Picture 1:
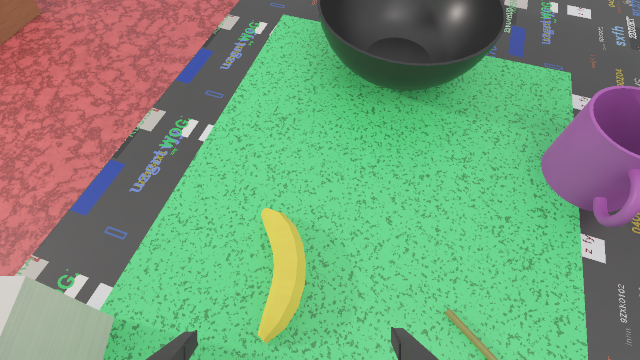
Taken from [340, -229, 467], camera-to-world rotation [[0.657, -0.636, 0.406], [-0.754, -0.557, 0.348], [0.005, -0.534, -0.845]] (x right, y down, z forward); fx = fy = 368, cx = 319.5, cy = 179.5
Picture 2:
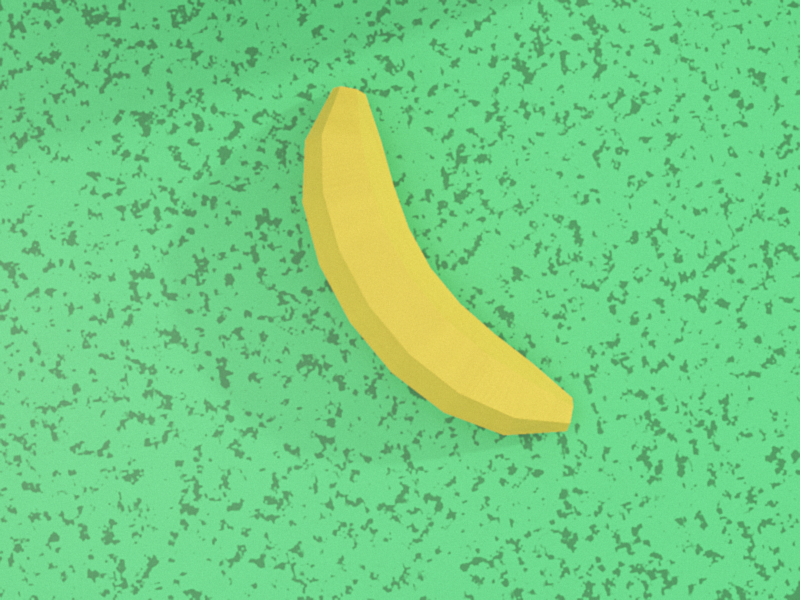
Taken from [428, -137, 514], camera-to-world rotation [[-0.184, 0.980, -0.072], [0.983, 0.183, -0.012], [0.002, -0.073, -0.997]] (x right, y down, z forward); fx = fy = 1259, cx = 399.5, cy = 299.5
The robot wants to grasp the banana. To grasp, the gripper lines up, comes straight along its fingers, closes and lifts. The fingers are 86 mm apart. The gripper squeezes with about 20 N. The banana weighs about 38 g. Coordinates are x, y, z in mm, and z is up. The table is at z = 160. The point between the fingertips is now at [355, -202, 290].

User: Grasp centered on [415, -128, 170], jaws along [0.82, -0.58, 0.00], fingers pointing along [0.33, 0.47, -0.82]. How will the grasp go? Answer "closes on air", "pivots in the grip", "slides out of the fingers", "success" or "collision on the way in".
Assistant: success
